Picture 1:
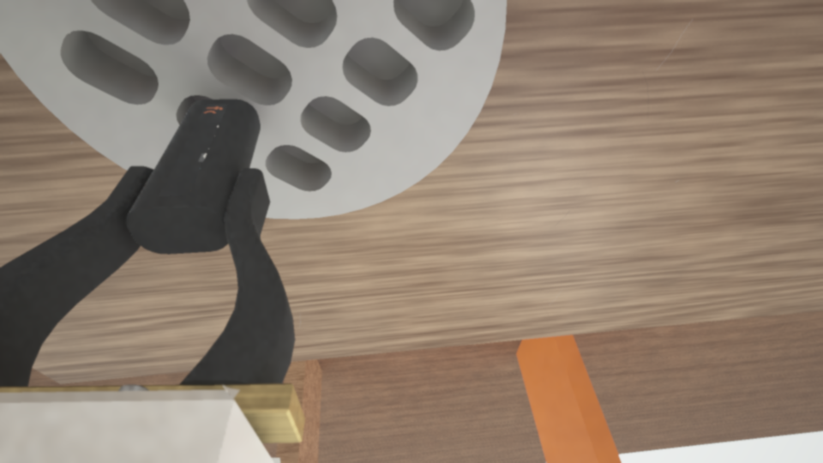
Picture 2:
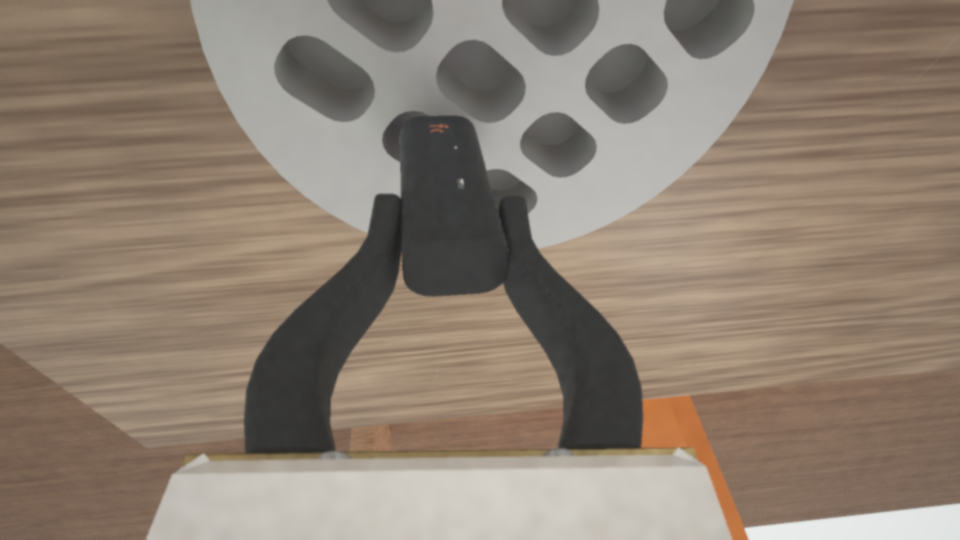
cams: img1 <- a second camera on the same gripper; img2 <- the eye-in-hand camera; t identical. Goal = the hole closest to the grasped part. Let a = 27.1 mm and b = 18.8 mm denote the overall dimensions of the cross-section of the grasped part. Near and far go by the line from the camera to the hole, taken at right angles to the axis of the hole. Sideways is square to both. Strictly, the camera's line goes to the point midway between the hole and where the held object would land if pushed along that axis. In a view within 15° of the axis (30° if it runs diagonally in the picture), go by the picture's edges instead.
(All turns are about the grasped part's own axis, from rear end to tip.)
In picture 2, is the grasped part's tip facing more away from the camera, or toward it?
Away
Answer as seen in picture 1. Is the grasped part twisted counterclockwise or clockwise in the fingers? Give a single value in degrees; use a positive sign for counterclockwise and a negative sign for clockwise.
0.4
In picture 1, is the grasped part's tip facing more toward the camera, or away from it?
Away
